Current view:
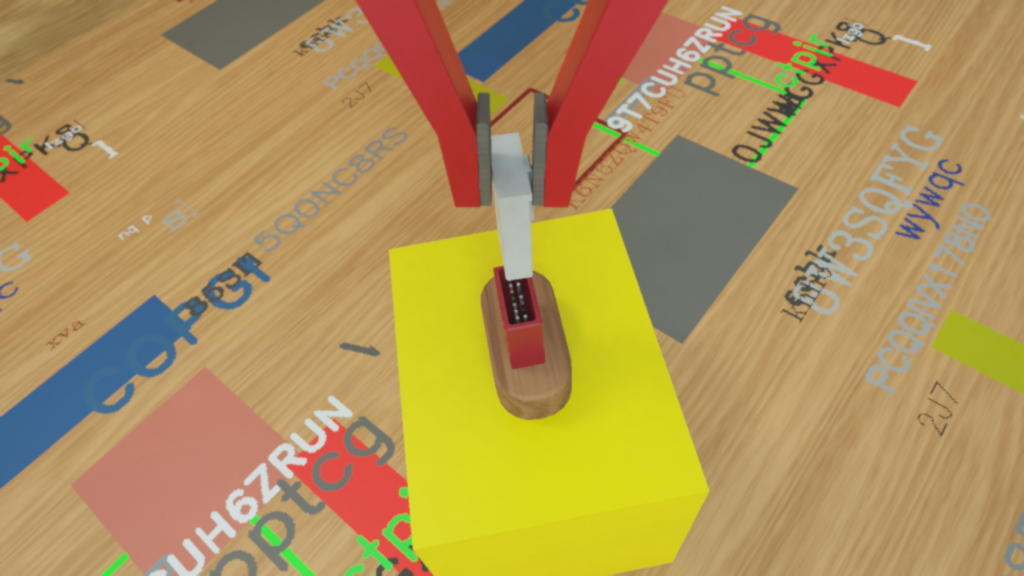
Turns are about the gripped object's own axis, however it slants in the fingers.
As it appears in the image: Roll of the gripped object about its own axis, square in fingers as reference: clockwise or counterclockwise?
Counterclockwise

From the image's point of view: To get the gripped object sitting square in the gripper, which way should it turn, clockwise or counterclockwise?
Clockwise

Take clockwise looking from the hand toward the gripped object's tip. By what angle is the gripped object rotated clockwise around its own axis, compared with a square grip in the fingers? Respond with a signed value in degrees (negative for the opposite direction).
-8

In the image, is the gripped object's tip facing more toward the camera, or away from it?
Away

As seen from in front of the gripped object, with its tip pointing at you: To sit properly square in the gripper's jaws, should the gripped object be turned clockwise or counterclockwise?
Counterclockwise
